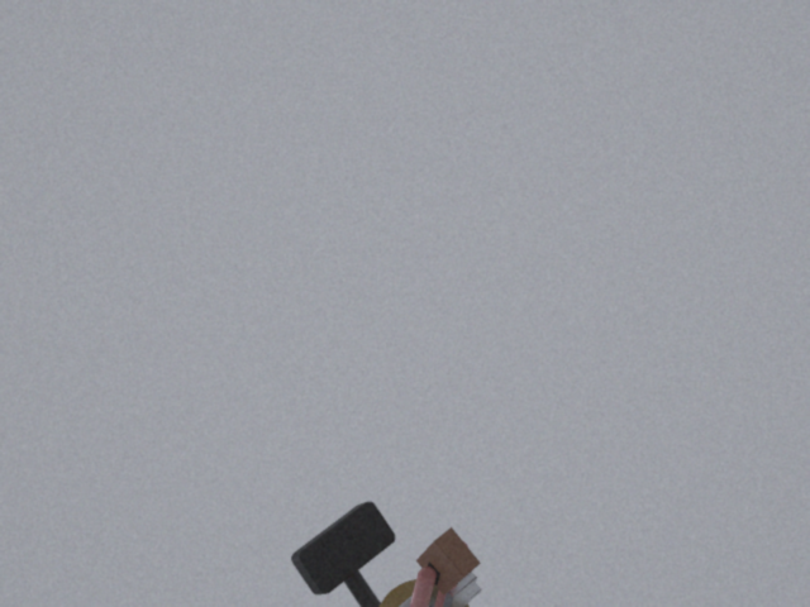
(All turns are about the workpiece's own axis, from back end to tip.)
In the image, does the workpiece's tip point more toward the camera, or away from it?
Toward
